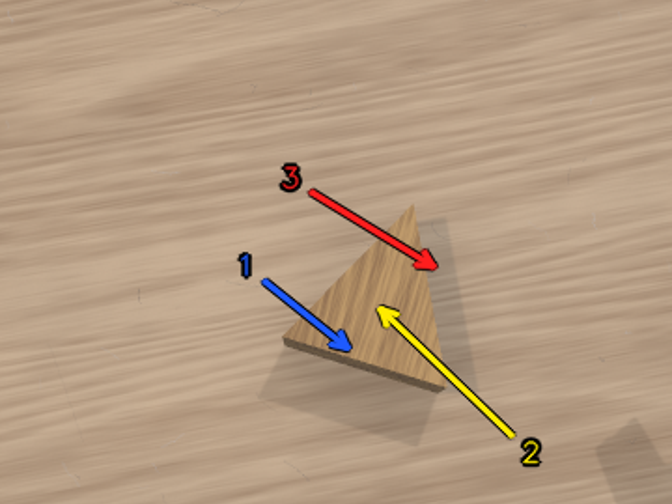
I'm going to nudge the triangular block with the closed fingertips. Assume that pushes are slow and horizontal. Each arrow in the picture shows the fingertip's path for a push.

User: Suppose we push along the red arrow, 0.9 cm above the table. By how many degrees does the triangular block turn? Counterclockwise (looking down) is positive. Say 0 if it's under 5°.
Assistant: -40

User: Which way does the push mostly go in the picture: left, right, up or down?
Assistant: right
